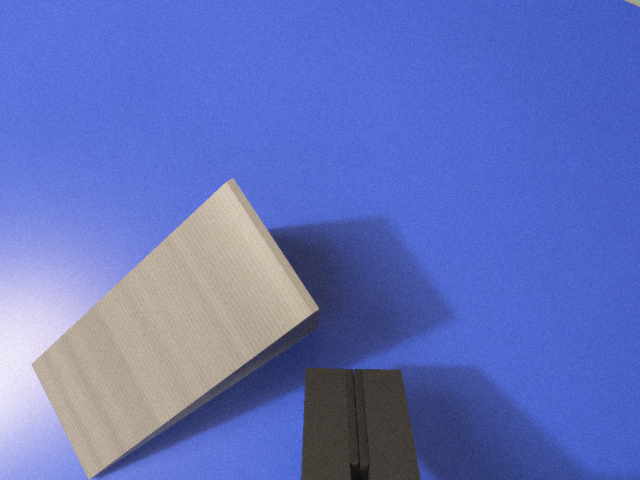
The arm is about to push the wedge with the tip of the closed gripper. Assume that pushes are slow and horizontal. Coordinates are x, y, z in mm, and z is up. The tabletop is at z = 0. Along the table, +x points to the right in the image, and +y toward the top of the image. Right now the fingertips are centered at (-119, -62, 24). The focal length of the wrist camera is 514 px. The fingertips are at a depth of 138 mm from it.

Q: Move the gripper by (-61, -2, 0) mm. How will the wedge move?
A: It slides, and turns clockwise by about 15° (seen from above).
